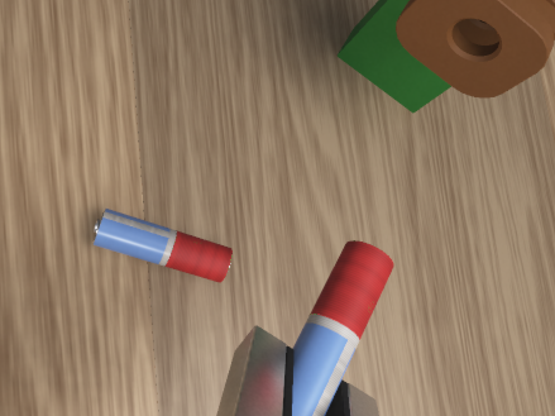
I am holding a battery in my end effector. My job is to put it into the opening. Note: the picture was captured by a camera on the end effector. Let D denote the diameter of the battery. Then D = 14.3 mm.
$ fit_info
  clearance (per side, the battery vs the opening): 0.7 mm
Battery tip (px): (369, 254)
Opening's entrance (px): (473, 40)
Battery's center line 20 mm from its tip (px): (338, 319)
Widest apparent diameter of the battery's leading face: 53 px
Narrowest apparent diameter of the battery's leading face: 20 px
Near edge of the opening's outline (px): (482, 24)
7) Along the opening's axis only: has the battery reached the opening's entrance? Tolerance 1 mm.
No
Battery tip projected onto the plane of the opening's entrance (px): (475, 40)
